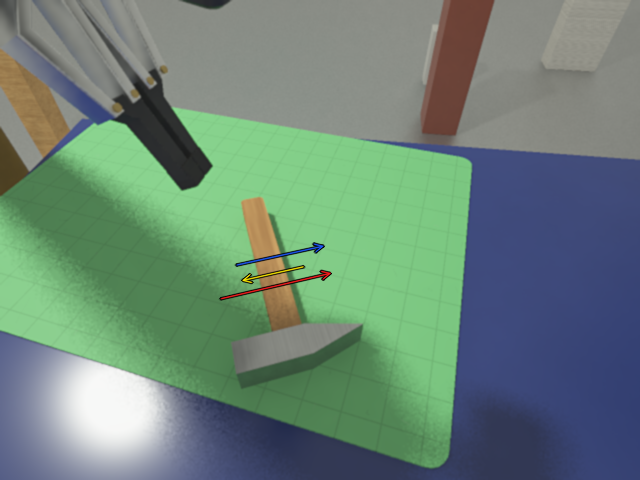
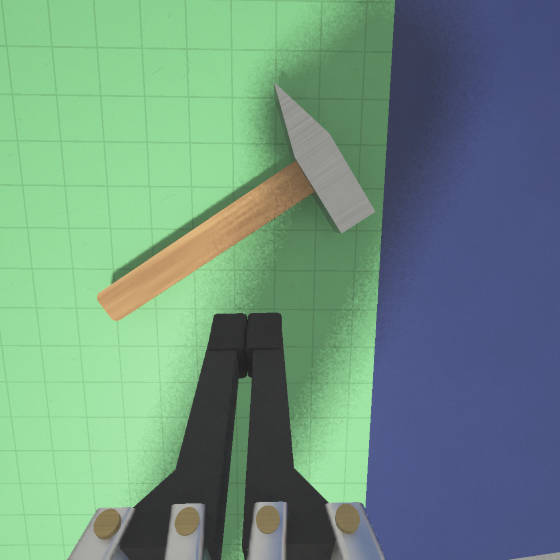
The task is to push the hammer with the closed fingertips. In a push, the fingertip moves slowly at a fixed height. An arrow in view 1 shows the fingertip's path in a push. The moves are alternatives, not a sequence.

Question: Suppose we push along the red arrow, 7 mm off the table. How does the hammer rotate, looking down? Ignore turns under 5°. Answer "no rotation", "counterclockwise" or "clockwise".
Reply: clockwise

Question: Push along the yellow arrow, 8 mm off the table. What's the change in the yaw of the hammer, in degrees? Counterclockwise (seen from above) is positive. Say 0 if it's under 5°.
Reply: 34
